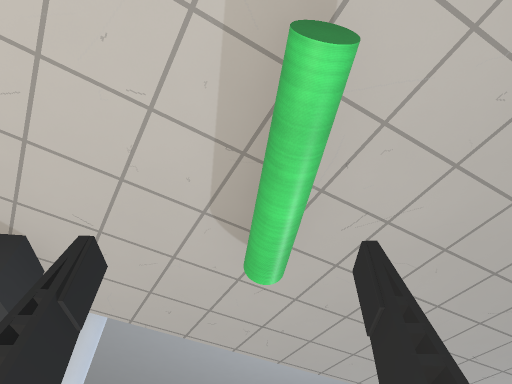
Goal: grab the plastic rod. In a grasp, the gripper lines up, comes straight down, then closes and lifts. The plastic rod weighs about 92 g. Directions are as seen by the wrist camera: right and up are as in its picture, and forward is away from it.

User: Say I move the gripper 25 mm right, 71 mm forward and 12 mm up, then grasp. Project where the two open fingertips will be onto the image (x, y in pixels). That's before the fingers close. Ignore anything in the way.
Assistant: (200, 209) and (363, 212)

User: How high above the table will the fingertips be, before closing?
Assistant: 20 mm

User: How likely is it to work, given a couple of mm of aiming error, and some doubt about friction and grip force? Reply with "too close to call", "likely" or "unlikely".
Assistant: too close to call

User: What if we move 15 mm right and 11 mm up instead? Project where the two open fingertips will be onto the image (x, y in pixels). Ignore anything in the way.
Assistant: (143, 221) and (398, 225)

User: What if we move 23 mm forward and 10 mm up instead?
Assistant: (125, 220) and (341, 224)

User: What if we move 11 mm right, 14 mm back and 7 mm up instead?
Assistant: (117, 238) and (403, 243)

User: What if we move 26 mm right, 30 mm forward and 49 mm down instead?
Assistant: (187, 348) and (394, 353)

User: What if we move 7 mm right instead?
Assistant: (120, 251) and (375, 256)

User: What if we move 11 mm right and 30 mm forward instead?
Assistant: (155, 239) and (361, 242)

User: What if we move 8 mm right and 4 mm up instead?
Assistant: (123, 241) and (378, 246)
